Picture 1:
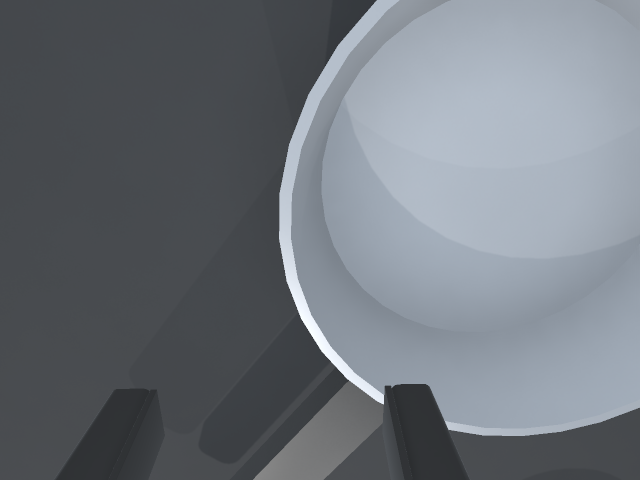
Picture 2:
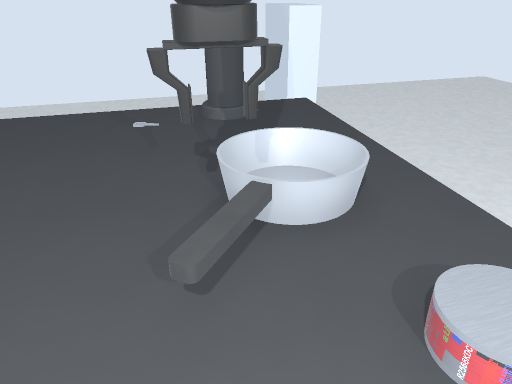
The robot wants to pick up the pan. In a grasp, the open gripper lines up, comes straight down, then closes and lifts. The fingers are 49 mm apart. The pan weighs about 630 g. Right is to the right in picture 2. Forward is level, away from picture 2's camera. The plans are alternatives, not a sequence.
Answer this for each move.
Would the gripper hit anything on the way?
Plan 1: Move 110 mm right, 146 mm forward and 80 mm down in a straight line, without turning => Yes
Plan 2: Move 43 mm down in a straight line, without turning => No
